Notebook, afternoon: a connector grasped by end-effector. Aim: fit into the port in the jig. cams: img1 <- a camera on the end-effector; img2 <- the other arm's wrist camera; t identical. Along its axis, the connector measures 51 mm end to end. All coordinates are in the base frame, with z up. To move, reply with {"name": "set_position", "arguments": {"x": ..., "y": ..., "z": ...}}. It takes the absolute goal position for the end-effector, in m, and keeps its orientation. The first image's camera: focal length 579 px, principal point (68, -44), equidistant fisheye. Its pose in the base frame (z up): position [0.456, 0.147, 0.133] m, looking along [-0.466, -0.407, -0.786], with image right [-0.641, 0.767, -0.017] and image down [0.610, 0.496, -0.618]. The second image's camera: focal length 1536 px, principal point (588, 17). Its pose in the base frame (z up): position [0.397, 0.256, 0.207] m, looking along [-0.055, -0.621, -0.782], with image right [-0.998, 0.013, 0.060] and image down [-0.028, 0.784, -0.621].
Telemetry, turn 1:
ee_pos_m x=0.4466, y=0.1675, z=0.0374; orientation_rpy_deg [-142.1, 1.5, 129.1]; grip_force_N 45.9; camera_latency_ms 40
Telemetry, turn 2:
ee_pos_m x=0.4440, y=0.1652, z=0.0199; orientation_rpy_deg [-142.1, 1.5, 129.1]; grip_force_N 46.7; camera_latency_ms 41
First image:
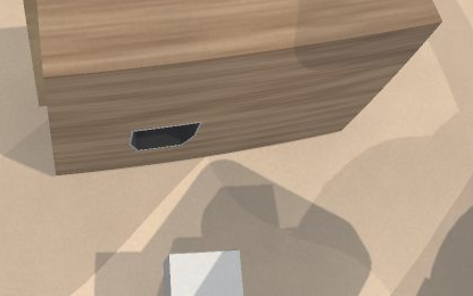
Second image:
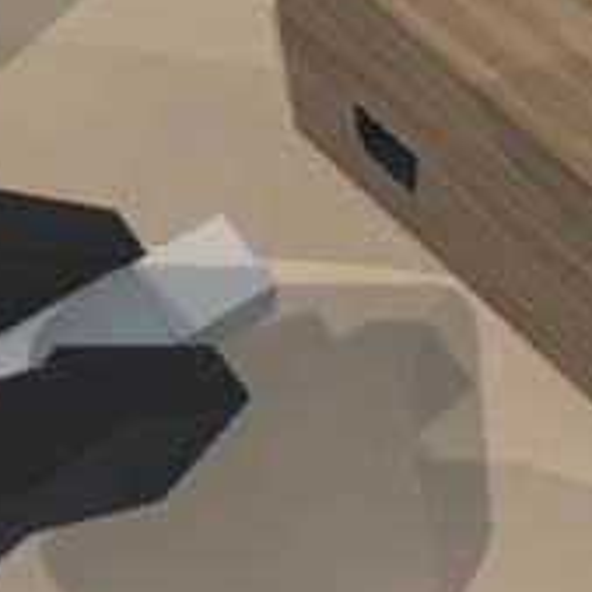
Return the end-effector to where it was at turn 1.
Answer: {"name": "set_position", "arguments": {"x": 0.4466, "y": 0.1675, "z": 0.0374}}
